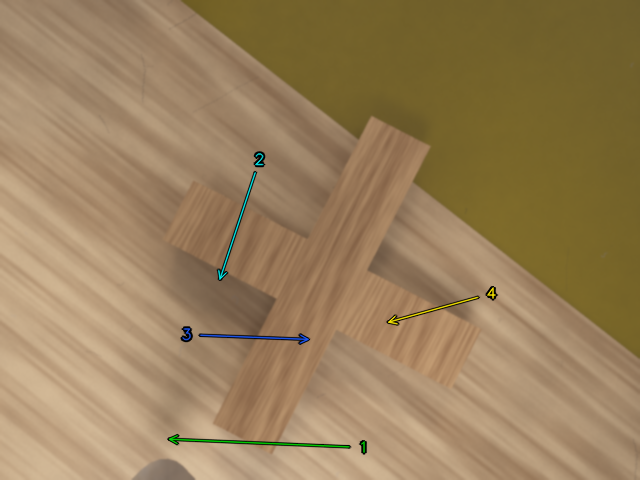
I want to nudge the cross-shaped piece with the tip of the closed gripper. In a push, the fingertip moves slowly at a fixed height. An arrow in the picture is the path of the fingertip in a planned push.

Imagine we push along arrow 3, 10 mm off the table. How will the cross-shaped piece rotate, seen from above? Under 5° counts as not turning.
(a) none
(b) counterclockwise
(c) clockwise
b
